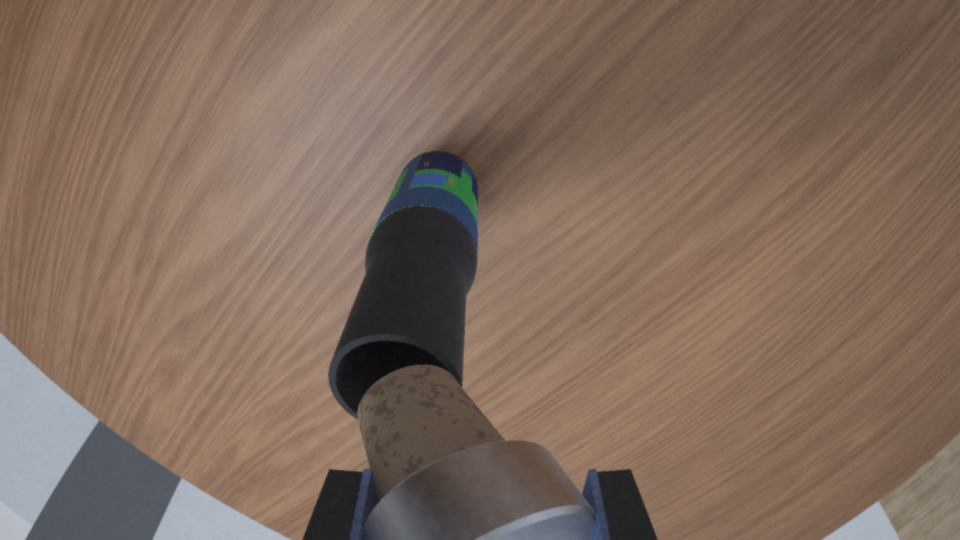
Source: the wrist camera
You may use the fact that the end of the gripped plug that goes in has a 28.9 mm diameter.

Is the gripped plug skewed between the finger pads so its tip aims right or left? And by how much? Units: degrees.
26° left

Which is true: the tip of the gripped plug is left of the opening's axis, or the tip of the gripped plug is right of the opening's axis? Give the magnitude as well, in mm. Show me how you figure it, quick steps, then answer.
Tip at (408, 405), opening at (394, 388)
Gap along the axis ≈ 7.3 mm
Pushed straight in, it lands at (412, 384)
Its miss has a component of 17.2 px right
Scale that way ≈ 4.09 px/mm
Offset = 17.2 / 4.09 = 4.2 mm
Answer: 4.2 mm right

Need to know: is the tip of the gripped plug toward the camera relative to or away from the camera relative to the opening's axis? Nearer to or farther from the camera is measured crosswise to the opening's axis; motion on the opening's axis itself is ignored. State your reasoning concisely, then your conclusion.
Tip at (408, 405), opening at (394, 388)
Gap along the axis ≈ 7.3 mm
Pushed straight in, it lands at (412, 384)
Its miss has a component of 7.1 px toward the camera
Scale that way ≈ 2.9 px/mm
Offset = 7.1 / 2.9 = 2.4 mm
Answer: toward

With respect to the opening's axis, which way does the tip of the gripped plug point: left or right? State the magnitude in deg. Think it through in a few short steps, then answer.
Tip at (408, 405)
30 mm back along its center line: (462, 509)
If it were straight, that would be at (392, 516)
The difference has a component of 68.6 px right
At about 5.26 px/mm, that's 68.6 / 5.26 = 13.0 mm
Its back end leans asin(13.0 / 30) = 26° that way, so its tip points left
Answer: 26° left
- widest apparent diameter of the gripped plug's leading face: 105 px
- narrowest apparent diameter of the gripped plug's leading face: 69 px
